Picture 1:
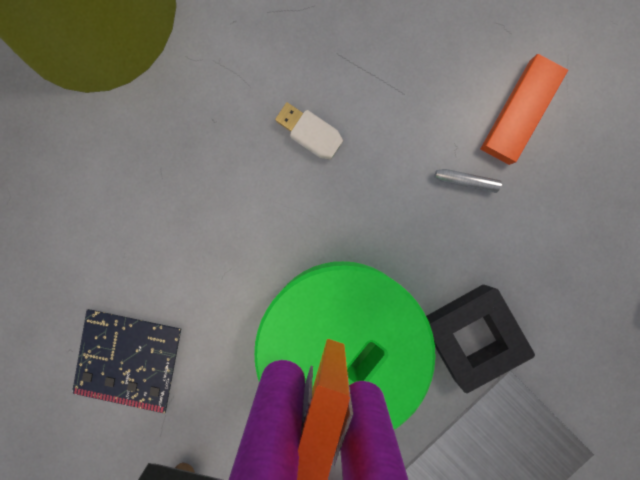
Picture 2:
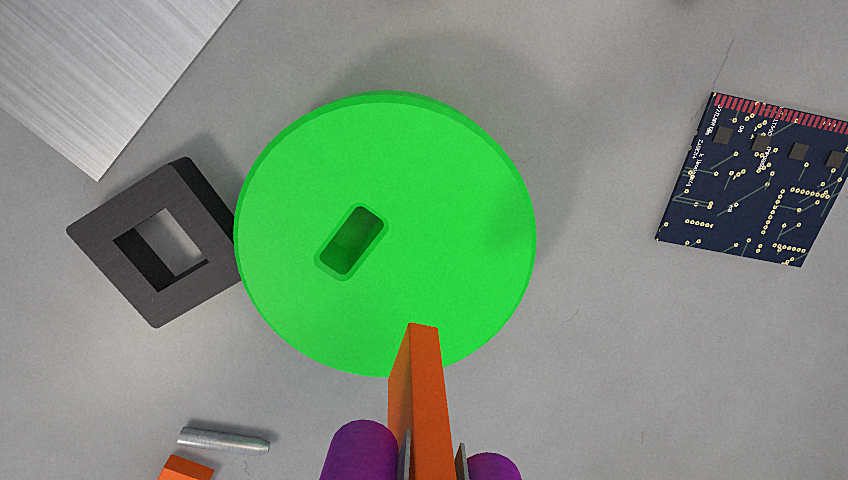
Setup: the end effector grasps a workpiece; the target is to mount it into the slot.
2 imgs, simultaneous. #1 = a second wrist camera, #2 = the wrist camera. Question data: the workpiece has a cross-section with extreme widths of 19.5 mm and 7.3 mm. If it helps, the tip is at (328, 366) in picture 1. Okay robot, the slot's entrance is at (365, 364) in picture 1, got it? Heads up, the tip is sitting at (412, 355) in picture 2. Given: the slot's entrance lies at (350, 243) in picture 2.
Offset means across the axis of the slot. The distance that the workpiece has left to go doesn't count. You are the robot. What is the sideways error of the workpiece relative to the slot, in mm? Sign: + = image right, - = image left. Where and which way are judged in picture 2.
+20.5 mm
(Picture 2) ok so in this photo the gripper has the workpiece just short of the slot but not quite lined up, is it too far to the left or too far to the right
too far to the right
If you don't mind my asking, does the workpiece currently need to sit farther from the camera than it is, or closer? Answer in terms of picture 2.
closer
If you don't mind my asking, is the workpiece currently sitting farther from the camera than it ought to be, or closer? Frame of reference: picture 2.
farther
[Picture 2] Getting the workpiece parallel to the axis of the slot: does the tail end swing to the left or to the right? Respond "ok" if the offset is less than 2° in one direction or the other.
Left
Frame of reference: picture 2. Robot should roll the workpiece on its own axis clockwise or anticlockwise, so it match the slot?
clockwise
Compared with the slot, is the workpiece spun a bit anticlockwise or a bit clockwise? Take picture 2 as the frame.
anticlockwise
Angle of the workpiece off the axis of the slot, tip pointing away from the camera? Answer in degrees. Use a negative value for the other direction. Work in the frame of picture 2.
-9
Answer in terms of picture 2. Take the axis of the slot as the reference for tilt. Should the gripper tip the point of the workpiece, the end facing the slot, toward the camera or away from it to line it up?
Away from it
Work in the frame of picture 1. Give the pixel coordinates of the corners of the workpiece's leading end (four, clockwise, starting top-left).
(327, 338), (345, 344), (330, 394), (312, 388)
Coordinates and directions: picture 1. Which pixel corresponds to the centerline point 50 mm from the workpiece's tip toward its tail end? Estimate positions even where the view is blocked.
(321, 423)
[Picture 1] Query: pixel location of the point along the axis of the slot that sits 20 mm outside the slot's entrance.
(370, 384)
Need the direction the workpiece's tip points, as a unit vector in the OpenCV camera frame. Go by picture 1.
[0.06, 0.14, 0.99]
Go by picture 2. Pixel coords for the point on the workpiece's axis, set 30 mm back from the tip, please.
(417, 469)
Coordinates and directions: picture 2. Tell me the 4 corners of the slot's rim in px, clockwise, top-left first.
(358, 204), (386, 225), (343, 279), (315, 260)
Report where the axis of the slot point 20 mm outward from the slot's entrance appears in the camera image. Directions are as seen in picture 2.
(341, 270)
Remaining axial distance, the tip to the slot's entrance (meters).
0.0368 m
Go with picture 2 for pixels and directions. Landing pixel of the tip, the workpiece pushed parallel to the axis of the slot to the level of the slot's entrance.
(411, 287)
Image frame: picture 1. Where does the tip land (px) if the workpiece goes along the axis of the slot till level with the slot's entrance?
(329, 334)
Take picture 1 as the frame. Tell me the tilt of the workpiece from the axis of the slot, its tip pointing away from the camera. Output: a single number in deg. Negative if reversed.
10
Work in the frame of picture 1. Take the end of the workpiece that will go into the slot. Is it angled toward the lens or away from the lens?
Away from the lens
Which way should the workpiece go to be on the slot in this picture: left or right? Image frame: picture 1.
right
